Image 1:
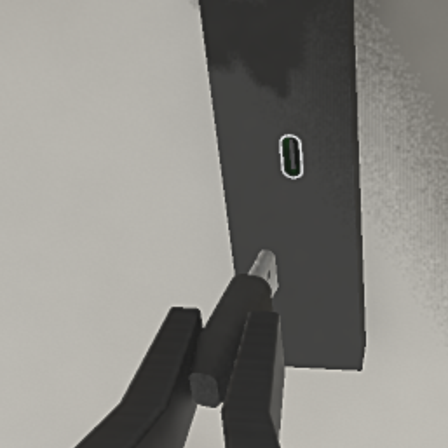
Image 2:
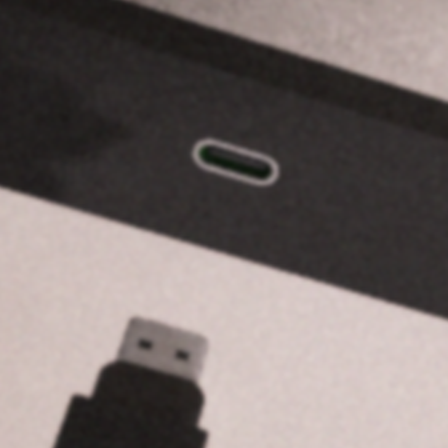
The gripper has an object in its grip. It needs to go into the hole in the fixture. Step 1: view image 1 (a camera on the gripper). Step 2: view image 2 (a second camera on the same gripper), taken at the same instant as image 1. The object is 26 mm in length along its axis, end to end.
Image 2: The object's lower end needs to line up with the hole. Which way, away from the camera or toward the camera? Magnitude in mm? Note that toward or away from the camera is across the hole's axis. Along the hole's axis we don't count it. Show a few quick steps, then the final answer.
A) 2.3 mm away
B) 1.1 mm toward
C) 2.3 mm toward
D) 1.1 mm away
Image 2: tip at [169, 331], hole at [235, 162]
Image 1: tip at [269, 269], hole at [291, 156]
Let g be the gap along the axis, d the offset away from image 2's camera, and s the offset to the right in image 2
s ≈ -1.6 mm
In image 2 it looks 17.6 mm out along the axis: 0.59 g + 0.81 d + 0.01 s = 17.6
In image 1 it looks 1.7 mm across the axis (right is positive): -0.95 d + 0.31 s = 1.7
Solving: g = 33.0 mm, d = -2.3 mm
So: A
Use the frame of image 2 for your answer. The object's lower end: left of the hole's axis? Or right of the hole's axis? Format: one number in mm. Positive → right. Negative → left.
-1.6
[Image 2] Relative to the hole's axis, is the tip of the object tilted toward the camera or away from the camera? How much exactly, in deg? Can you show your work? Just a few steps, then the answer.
If it were straight, the object would be seen about 42° from end-on
It's seen about 51° from end-on
Its tail end leans 51 - 42 = 9° away from the camera, so its tip points toward the camera
So: Toward, 9°
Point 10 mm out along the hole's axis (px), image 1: [281, 189]
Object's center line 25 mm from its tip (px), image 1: [207, 384]
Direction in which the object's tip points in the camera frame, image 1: [0.22, -0.56, 0.80]
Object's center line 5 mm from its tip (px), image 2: [157, 371]
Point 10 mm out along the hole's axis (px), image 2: [221, 214]
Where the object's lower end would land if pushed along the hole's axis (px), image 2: [226, 142]
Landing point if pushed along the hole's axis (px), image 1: [303, 149]
